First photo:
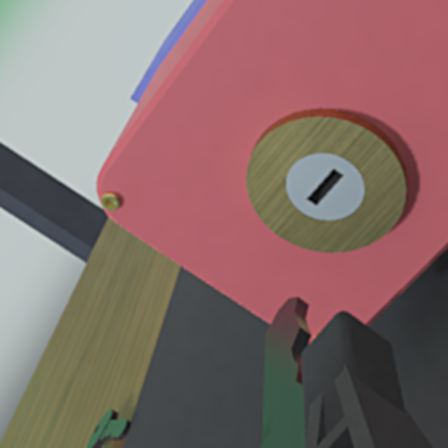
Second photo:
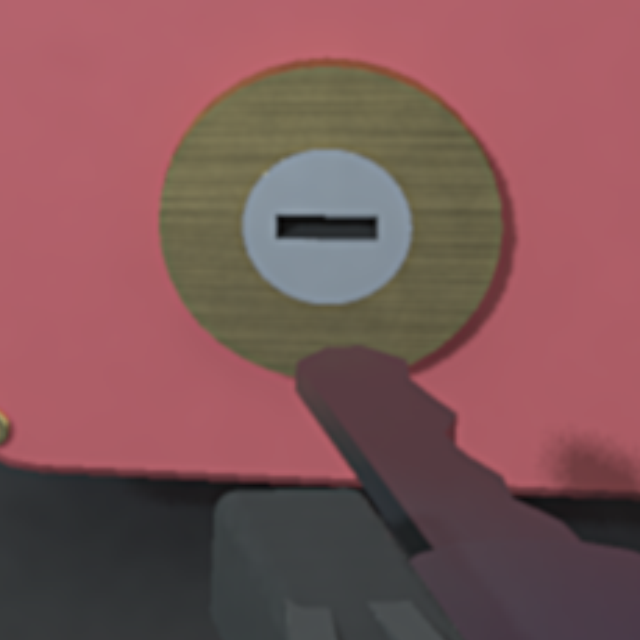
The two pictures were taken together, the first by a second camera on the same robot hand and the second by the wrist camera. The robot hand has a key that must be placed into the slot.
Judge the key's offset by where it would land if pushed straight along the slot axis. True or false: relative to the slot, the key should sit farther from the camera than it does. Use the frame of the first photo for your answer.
True
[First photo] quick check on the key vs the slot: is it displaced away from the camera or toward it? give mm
toward the camera, 2.1 mm
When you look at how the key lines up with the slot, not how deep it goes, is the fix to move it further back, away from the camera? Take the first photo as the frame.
Yes
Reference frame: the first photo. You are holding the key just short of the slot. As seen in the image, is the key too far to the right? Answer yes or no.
No
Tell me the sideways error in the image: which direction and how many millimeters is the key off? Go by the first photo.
Left, 1.6 mm
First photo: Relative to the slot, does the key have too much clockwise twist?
Yes.
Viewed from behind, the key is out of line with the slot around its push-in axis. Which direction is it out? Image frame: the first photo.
Clockwise
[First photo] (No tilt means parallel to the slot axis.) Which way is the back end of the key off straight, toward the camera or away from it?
Toward the camera, by 14.6°.
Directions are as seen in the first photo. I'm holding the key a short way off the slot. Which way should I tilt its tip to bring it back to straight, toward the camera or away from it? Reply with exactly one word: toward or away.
toward
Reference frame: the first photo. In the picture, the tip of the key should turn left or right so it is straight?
right
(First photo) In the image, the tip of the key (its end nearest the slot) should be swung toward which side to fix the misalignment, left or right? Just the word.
right
